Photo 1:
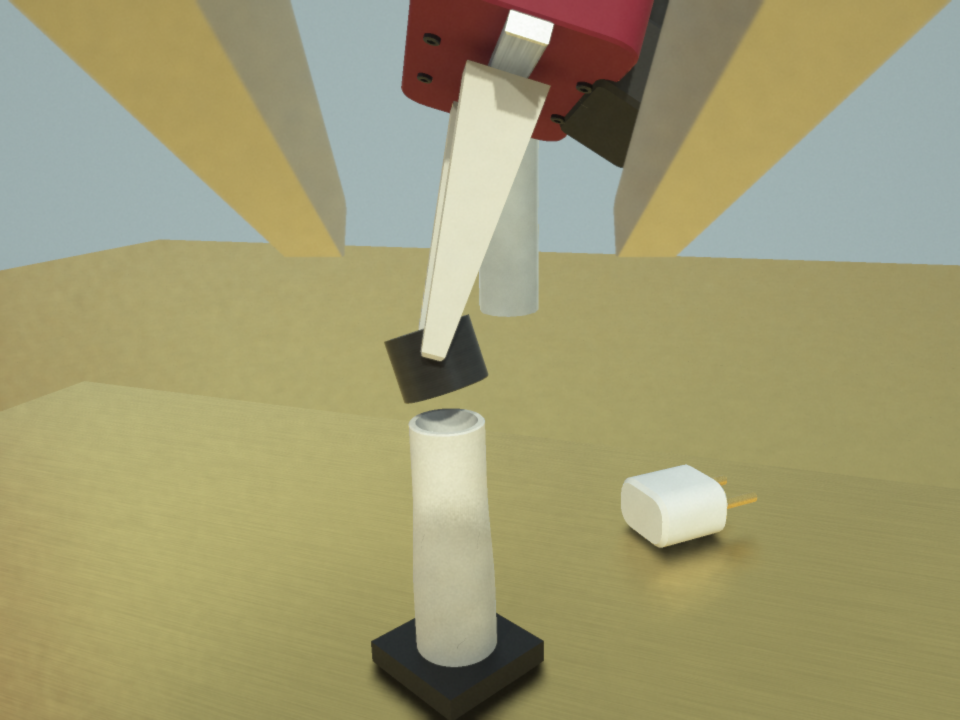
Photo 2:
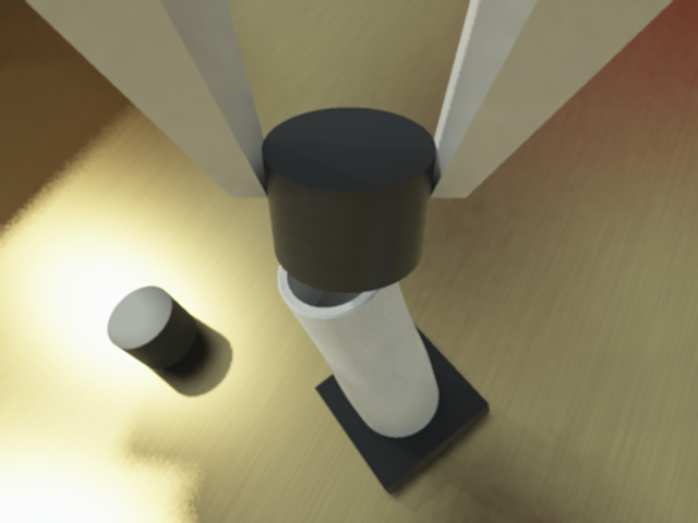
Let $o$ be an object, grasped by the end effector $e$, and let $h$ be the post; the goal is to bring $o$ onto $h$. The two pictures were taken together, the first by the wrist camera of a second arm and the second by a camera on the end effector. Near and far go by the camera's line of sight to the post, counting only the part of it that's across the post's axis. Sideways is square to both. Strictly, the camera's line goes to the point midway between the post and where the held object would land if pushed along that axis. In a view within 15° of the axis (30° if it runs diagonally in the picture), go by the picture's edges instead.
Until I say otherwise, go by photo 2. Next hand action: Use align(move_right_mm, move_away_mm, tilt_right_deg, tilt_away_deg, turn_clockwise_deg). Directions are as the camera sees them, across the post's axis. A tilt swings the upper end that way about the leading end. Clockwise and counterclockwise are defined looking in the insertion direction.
align(-4.8, 2.8, -18, -9, 0)
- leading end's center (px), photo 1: (446, 389)
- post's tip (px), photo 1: (446, 420)
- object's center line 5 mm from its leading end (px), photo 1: (441, 373)
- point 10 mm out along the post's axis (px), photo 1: (445, 388)
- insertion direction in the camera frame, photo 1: [0.03, 0.96, 0.28]
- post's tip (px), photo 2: (331, 265)
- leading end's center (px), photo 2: (348, 241)
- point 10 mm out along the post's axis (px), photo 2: (316, 235)
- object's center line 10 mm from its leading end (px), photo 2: (348, 195)
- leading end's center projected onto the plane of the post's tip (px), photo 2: (359, 265)
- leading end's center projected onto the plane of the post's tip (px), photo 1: (447, 414)
